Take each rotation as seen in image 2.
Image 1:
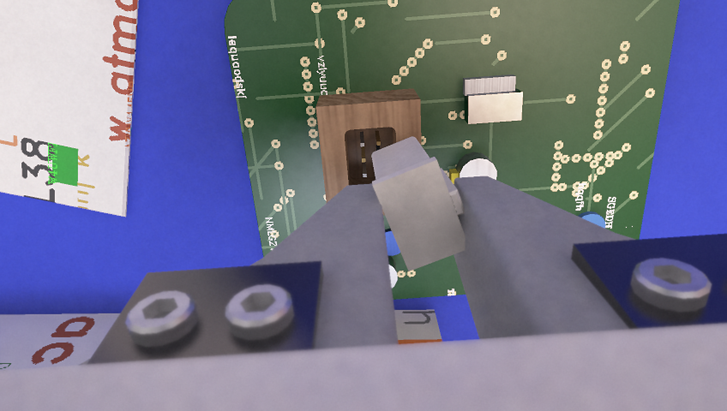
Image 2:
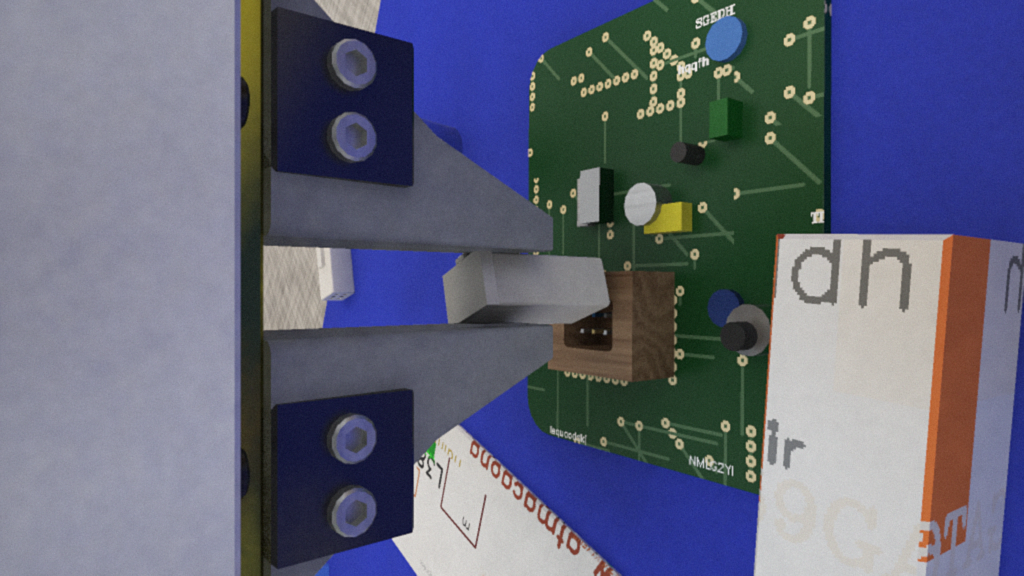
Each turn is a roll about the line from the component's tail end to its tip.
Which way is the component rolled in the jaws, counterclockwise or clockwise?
Counterclockwise
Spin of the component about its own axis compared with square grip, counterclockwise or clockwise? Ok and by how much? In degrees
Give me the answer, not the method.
Counterclockwise, 18 deg
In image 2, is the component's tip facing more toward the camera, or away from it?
Away
